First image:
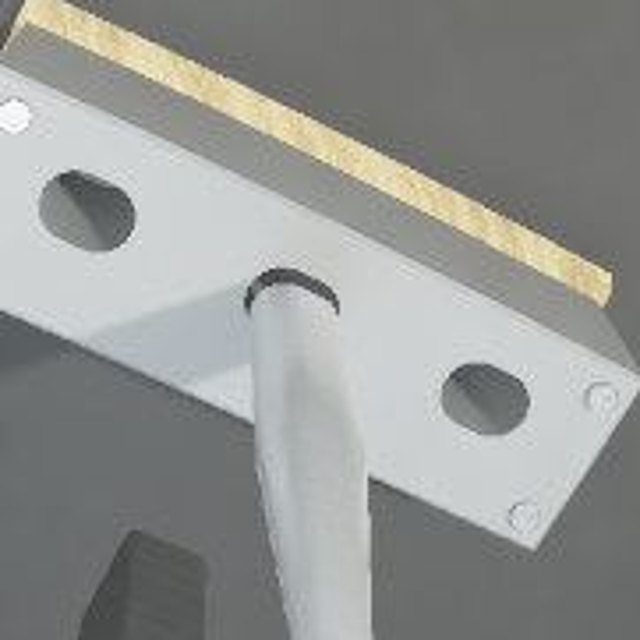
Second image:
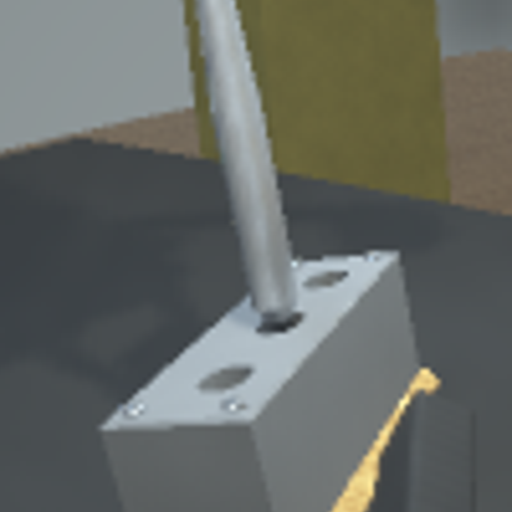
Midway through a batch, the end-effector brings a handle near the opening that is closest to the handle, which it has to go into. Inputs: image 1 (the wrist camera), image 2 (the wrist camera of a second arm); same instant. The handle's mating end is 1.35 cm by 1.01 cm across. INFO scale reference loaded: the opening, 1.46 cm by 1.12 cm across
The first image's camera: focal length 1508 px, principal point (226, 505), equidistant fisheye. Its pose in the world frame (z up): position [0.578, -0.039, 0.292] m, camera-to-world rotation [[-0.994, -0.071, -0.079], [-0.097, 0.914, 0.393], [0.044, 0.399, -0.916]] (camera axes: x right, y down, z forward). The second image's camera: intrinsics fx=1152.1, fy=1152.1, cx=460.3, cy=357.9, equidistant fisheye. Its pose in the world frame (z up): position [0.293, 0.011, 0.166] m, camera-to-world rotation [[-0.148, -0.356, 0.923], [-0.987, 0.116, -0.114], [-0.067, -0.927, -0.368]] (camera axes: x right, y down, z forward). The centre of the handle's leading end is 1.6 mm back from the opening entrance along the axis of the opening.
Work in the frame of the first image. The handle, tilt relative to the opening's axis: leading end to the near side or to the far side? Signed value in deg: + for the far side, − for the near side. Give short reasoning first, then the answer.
Leading end at (292, 311)
50 mm back along its center line: (311, 462)
If it were straight, that would be at (311, 462)
The difference has a component of 0.0 px to the far side
At about 7.58 px/mm, that's 0.0 / 7.58 = 0.0 mm
Its tail end leans asin(0.0 / 50) = 0° that way
Answer: 0

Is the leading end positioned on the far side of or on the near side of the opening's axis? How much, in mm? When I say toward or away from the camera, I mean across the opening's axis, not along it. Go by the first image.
0.0 mm

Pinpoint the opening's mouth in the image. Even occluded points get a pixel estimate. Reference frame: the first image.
(292, 307)

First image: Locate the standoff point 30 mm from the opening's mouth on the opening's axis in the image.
(302, 388)

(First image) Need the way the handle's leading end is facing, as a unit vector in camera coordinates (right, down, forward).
[0.00, -0.47, 0.88]

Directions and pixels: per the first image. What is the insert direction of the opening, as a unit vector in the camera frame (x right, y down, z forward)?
[0.00, -0.47, 0.88]

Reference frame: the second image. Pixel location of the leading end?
(279, 317)

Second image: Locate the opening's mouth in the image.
(280, 323)

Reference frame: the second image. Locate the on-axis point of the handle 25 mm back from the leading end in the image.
(257, 216)

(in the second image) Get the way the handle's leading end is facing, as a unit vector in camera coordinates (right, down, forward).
[0.16, 0.93, 0.35]

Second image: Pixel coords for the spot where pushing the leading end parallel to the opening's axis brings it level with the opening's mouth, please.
(280, 323)

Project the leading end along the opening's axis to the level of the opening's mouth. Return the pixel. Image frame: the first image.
(292, 307)
